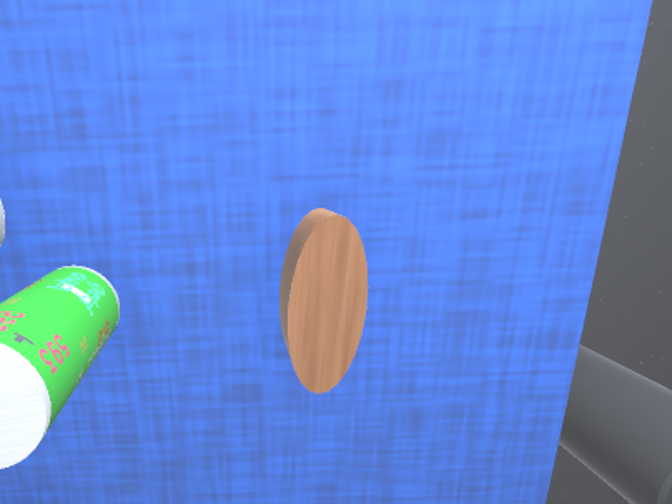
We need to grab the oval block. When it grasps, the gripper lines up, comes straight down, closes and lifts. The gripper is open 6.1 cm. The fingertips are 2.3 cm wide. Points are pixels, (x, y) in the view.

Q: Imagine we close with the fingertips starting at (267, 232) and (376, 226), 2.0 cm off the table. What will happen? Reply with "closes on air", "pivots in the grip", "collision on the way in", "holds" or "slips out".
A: holds
